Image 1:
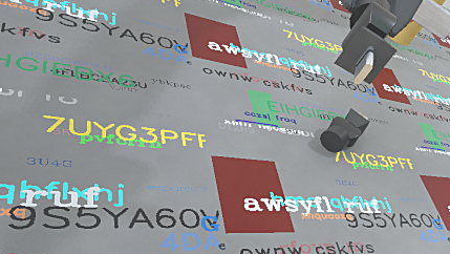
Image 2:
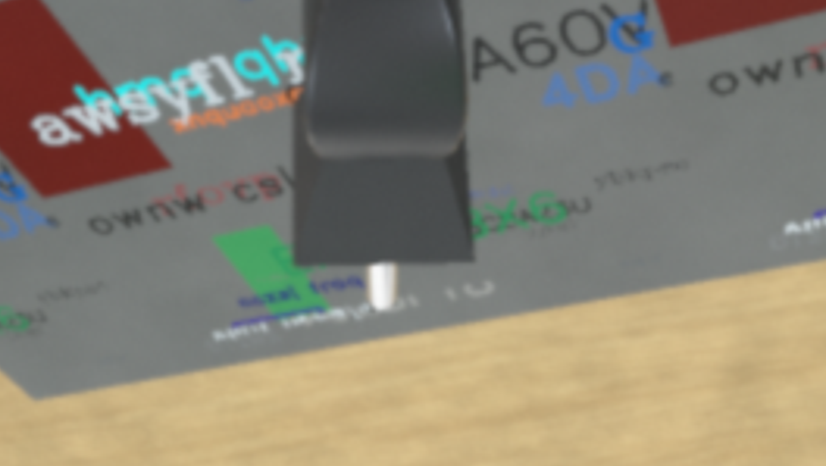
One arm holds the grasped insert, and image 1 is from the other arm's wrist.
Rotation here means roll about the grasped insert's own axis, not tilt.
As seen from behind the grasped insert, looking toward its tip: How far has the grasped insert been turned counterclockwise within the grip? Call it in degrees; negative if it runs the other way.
2

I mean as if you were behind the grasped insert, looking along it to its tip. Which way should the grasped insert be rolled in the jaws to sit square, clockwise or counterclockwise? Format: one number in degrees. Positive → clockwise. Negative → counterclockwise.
2
